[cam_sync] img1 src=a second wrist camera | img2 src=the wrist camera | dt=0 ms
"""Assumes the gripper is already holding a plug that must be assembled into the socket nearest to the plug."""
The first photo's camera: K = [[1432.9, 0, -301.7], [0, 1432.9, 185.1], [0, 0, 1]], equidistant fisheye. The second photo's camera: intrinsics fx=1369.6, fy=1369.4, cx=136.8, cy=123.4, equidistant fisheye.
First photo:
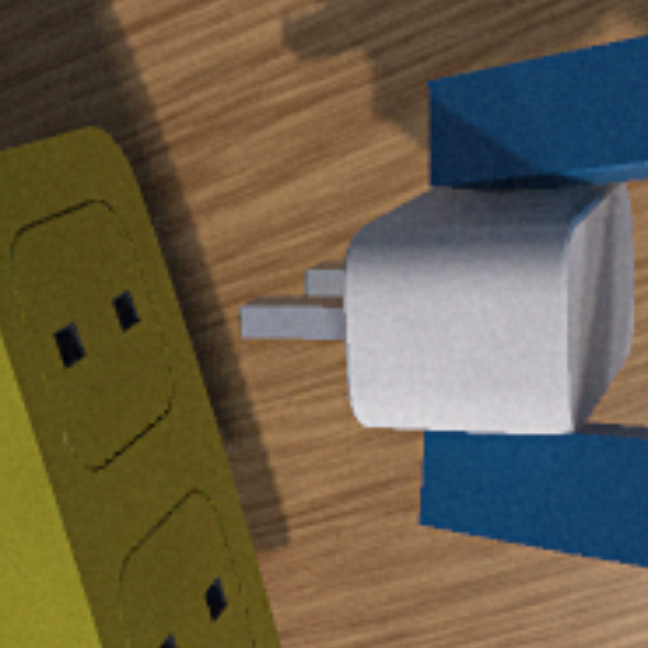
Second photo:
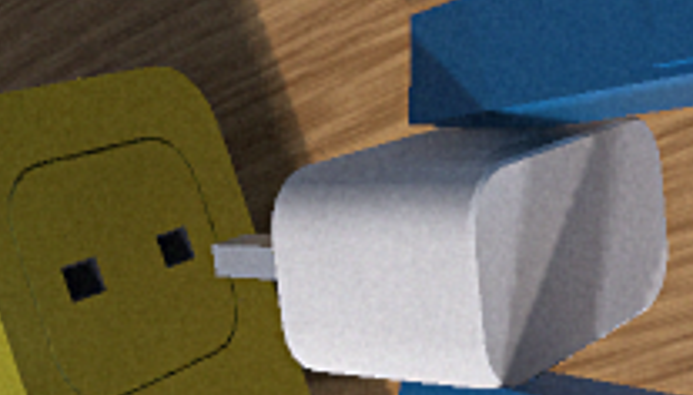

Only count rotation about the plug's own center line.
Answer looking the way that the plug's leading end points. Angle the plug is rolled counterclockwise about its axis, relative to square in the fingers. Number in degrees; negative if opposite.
14
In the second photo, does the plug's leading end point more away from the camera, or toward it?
Away
